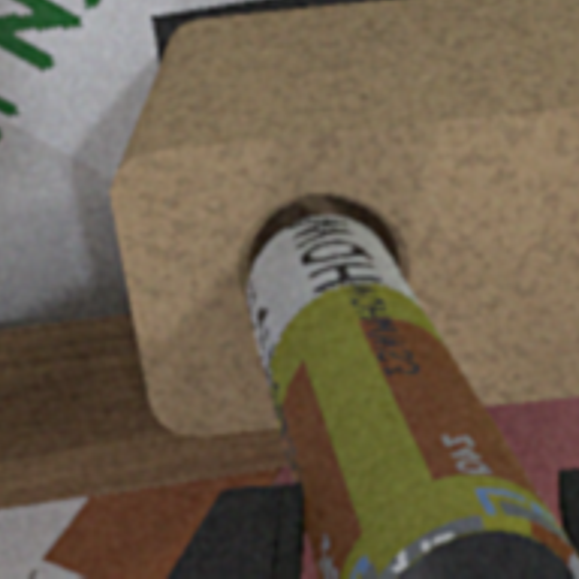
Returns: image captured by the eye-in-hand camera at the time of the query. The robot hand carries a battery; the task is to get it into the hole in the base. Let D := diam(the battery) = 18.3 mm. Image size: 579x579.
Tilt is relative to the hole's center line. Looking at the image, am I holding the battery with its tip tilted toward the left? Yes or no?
Yes
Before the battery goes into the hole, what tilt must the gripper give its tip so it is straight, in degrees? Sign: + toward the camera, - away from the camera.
+16°
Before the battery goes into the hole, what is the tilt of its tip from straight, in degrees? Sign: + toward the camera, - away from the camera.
-16°
